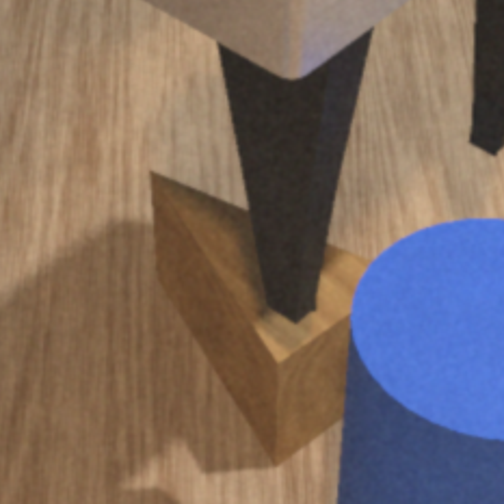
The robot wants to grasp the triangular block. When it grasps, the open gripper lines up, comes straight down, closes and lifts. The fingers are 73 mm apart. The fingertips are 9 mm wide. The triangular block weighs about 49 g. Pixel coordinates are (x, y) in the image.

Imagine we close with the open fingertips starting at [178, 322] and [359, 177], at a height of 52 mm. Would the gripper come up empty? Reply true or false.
true
